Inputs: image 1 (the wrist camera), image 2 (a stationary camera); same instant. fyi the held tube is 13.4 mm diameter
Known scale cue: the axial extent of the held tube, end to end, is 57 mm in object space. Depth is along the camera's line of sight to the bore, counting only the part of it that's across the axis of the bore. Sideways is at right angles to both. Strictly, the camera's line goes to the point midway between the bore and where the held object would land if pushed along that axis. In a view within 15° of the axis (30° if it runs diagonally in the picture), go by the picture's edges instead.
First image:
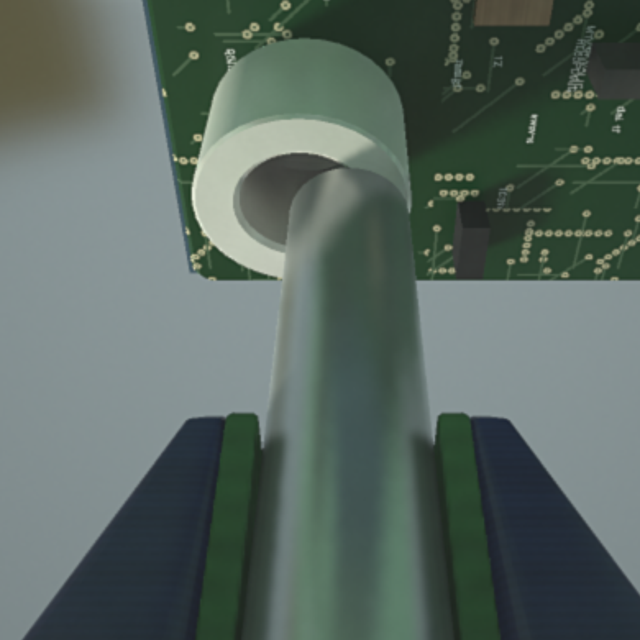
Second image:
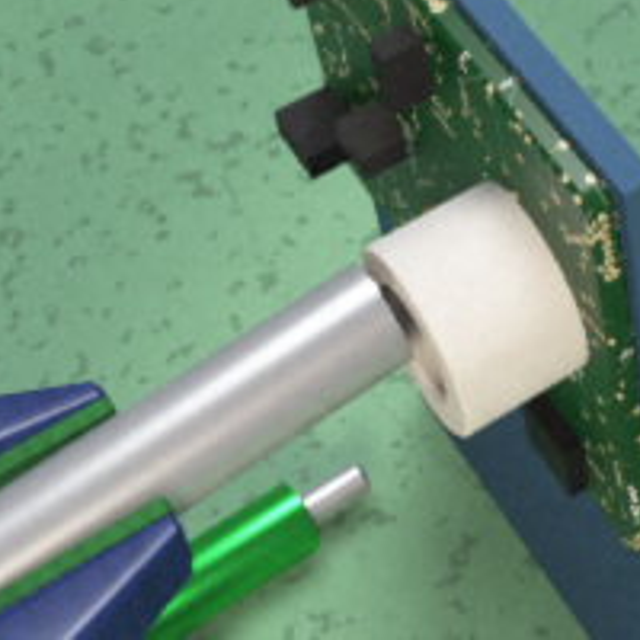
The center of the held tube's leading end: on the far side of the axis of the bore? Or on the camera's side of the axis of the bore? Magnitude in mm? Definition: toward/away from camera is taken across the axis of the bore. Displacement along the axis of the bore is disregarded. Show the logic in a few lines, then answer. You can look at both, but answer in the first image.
The first image: tip at (349, 218), bore at (301, 206)
The second image: tip at (383, 310), bore at (413, 342)
Let g be the gap along the axis, d the offset away from the first image's camera, and s the offset to the right in the first image
s ≈ 5.4 mm
In the first image it looks 1.0 mm out along the axis: 0.66 g + 0.75 d - 0.03 s = 1.0
In the second image it looks 1.2 mm out along the axis: 0.98 g - 0.15 d + 0.1 s = 1.2
Solving: g = 0.8 mm, d = 0.8 mm
Answer: 0.8 mm to the far side
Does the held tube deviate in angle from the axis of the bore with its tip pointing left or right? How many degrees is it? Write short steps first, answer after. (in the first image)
Tip at (349, 218)
30 mm back along its center line: (348, 441)
If it were straight, that would be at (349, 465)
The difference has a component of 3.0 px left
At about 12.4 px/mm, that's 3.0 / 12.4 = 0.2 mm
Its back end leans asin(0.2 / 30) = 0° that way
Answer: 0°
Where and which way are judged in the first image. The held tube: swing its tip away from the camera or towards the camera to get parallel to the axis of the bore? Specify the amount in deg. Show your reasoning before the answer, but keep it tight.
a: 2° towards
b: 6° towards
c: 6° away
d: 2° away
If it were straight, the held tube would be seen about 42° from end-on
It's seen about 36° from end-on
Its back end leans 42 - 36 = 6° towards the camera, so its tip points away from the camera
Answer: b
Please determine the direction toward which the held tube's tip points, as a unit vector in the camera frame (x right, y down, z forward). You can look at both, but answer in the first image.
[0.00, -0.52, 0.85]
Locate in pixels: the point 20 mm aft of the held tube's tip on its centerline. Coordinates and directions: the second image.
(230, 410)
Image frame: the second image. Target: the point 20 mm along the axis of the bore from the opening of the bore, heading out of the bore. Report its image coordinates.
(255, 434)
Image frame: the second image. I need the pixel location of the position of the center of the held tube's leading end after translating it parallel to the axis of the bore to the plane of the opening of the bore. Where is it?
(390, 306)
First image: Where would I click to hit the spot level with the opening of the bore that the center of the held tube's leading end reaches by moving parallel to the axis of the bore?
(349, 213)
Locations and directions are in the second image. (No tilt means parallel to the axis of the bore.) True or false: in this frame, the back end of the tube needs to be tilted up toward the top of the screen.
True
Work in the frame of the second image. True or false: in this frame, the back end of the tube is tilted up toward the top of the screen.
False
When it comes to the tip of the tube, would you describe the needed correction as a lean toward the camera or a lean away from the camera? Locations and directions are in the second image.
Away
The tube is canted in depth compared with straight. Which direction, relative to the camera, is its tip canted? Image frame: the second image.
Toward the camera
